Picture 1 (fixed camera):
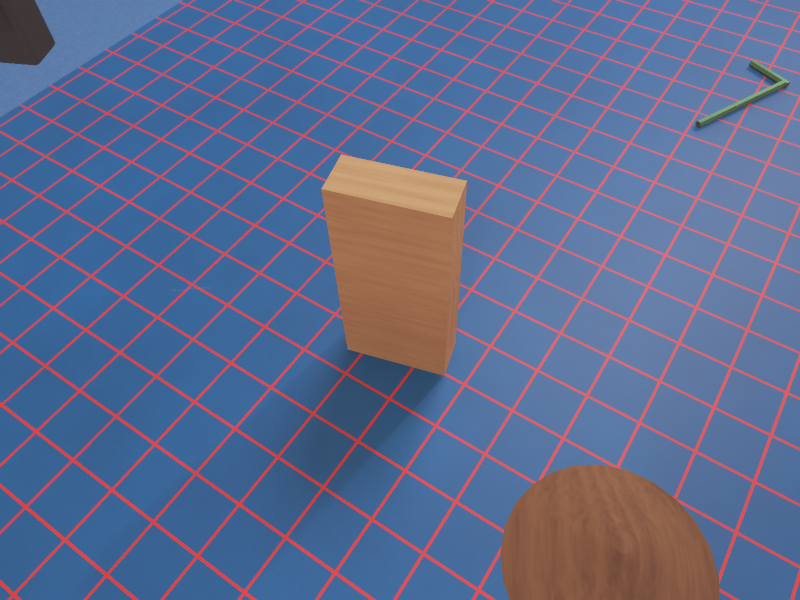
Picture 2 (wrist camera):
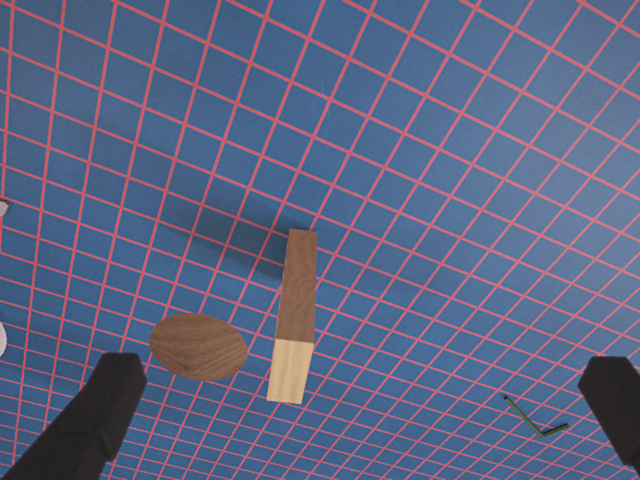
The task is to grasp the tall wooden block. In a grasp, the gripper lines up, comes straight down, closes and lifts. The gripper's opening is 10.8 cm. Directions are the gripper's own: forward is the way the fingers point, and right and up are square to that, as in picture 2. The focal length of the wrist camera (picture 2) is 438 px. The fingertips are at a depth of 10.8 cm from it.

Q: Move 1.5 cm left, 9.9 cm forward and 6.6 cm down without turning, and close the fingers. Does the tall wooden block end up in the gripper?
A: Yes.

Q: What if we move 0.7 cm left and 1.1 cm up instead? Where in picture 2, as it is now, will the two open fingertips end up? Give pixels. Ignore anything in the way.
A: (105, 334) and (569, 338)
